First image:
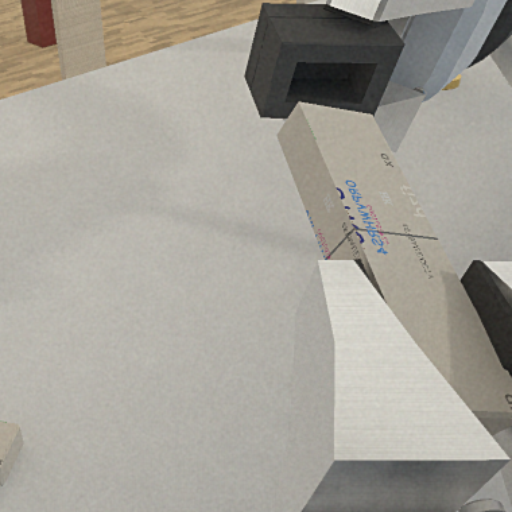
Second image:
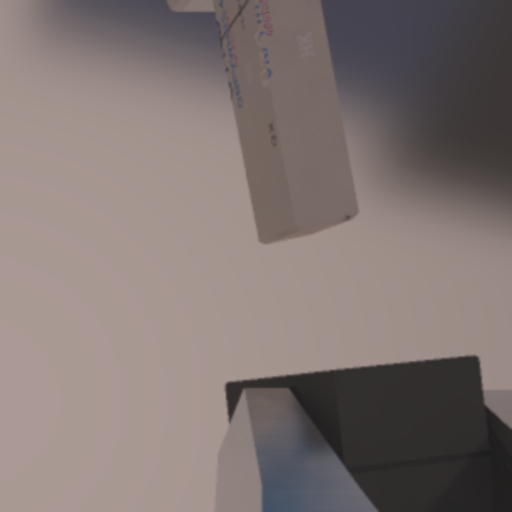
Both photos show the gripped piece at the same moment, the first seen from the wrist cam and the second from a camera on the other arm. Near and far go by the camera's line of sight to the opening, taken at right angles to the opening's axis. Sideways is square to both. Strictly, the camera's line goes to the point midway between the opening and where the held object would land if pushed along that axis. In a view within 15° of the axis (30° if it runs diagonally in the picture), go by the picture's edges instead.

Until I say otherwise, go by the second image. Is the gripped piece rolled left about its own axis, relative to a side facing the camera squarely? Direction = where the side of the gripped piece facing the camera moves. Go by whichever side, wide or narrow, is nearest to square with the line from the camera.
no

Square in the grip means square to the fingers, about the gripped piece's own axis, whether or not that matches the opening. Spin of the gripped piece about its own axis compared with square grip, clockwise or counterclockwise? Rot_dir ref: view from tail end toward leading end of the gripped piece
clockwise

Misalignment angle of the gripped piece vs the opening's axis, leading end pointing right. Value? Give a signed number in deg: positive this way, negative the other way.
3.9

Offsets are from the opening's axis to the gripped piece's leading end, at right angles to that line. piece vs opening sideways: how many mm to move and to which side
2.5 mm, right

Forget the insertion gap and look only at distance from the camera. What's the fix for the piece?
Move it toward the camera.

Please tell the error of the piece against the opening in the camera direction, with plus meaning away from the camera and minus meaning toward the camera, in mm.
+11.3 mm

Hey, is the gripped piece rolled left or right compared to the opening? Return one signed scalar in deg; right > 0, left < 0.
-12.6

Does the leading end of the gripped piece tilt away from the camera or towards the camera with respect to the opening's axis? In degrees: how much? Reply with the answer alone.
away, 6.4 deg

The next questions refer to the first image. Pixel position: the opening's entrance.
(330, 83)

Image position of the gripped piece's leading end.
(322, 122)

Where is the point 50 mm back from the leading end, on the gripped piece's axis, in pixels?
(400, 293)

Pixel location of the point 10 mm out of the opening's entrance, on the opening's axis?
(341, 103)

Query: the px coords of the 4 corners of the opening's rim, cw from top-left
(297, 62), (377, 63), (361, 103), (284, 102)

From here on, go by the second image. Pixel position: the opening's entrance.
(337, 369)

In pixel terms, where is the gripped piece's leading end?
(306, 232)

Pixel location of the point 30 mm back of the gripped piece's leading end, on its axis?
(274, 64)

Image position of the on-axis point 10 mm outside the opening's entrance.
(330, 309)

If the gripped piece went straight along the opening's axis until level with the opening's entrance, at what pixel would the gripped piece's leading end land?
(321, 372)

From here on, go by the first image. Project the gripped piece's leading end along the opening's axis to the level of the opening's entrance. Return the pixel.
(295, 69)

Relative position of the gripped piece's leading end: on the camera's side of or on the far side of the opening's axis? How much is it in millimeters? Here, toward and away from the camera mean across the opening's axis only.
camera's side, 10.0 mm
